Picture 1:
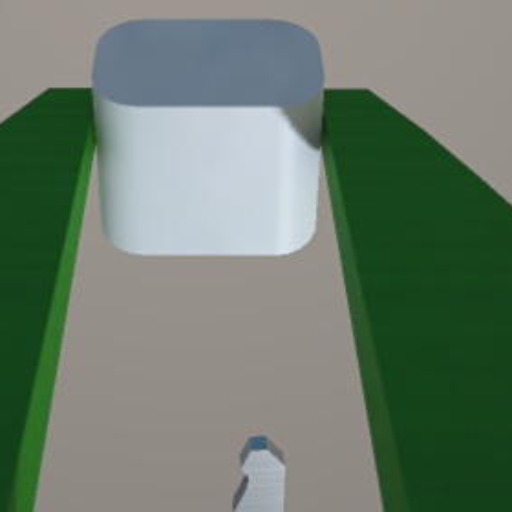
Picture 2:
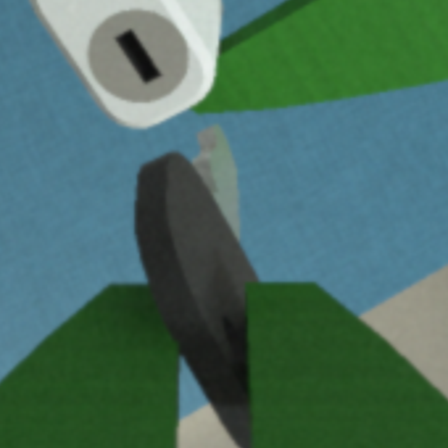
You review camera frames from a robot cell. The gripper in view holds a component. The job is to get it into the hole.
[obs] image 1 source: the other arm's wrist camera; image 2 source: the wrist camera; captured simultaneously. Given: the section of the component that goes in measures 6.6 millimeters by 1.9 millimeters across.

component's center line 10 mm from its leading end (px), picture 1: (256, 499)
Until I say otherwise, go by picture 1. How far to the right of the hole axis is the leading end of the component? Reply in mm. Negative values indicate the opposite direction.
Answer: 3
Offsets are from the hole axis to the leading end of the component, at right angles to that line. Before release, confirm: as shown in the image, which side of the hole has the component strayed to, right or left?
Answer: Right
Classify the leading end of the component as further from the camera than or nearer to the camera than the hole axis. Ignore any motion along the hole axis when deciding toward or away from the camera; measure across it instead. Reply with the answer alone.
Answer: nearer
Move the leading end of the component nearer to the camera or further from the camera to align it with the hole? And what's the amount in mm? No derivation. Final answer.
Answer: further, 11 mm
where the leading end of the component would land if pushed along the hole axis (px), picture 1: (263, 286)
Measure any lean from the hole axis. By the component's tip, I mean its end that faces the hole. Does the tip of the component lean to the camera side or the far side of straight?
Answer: It leans to the far side, by 4°.
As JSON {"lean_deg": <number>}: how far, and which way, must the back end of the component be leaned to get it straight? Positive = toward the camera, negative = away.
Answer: {"lean_deg": -4}
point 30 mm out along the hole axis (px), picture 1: (233, 380)
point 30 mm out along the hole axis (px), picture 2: (109, 172)
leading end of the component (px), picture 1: (258, 443)
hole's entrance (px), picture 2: (138, 56)
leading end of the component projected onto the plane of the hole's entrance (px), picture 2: (225, 34)
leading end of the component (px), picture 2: (214, 134)
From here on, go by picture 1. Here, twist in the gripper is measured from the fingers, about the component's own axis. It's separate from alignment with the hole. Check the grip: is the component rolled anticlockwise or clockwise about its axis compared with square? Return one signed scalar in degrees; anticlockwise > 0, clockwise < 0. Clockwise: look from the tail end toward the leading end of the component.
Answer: 26
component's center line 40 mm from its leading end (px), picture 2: (217, 346)
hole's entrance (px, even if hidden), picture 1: (236, 213)
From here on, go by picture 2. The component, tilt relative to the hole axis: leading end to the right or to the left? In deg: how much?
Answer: left, 3°
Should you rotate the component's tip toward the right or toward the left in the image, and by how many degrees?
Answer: Toward the right, 3°
